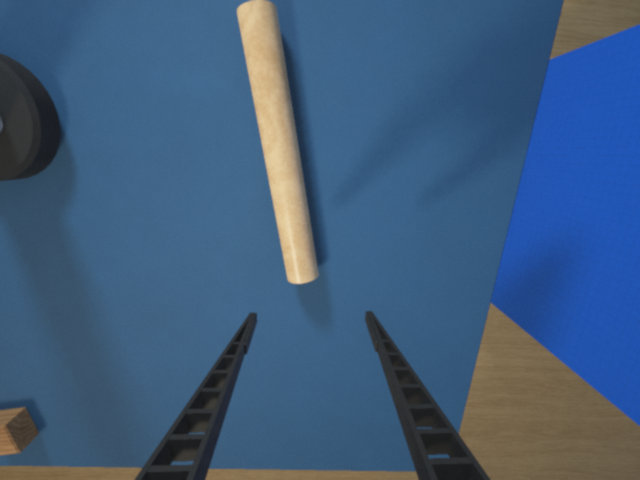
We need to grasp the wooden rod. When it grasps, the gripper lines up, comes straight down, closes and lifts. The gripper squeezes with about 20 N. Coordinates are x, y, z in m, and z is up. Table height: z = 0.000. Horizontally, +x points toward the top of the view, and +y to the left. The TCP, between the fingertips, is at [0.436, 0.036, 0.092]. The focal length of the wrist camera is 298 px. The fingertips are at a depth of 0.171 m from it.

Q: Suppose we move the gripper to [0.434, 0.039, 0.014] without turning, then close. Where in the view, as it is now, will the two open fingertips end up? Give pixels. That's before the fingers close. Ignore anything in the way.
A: [269, 268] and [344, 268]

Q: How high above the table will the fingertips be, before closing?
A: 0.014 m

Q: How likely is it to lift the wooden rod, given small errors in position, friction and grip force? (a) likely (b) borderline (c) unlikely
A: b
